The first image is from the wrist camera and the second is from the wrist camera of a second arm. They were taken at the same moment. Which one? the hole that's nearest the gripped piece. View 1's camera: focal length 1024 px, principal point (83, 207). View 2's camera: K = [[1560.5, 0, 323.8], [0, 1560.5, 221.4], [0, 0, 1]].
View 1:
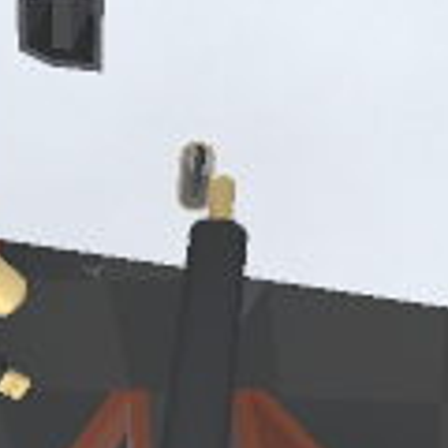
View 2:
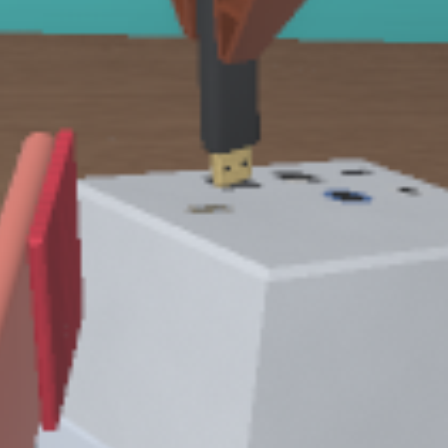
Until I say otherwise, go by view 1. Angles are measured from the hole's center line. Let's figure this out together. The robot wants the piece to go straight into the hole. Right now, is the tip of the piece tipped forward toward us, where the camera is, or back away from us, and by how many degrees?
Forward toward us, 11 degrees.
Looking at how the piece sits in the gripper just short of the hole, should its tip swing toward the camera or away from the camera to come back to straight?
Its tip should swing 11° away from the camera.
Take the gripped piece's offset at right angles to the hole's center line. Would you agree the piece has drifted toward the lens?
Yes
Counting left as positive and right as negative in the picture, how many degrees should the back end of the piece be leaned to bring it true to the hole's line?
3°
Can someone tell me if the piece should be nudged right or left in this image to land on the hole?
It should be nudged left.
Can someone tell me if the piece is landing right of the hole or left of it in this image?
It's landing right of it.
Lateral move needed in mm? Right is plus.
-3 mm
